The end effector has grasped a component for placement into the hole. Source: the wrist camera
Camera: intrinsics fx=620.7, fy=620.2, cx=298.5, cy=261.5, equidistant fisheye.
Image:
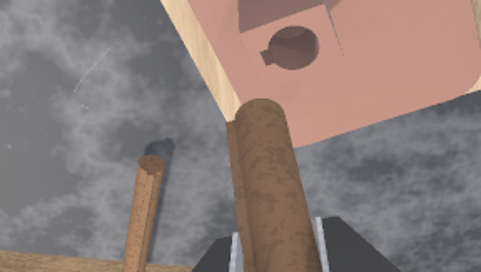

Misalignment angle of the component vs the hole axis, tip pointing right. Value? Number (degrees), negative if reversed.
-3

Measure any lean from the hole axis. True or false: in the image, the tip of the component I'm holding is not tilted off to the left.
False

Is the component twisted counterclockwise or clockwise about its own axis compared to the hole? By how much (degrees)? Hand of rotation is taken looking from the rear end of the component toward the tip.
clockwise, 10°

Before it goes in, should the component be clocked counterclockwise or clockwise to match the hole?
counterclockwise

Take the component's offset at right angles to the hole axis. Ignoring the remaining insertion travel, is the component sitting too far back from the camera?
Yes.

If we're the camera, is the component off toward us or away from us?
away from us
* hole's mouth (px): (293, 48)
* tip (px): (259, 119)
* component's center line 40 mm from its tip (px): (287, 265)
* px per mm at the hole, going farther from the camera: 3.7
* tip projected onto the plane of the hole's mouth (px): (254, 64)
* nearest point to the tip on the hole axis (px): (304, 101)
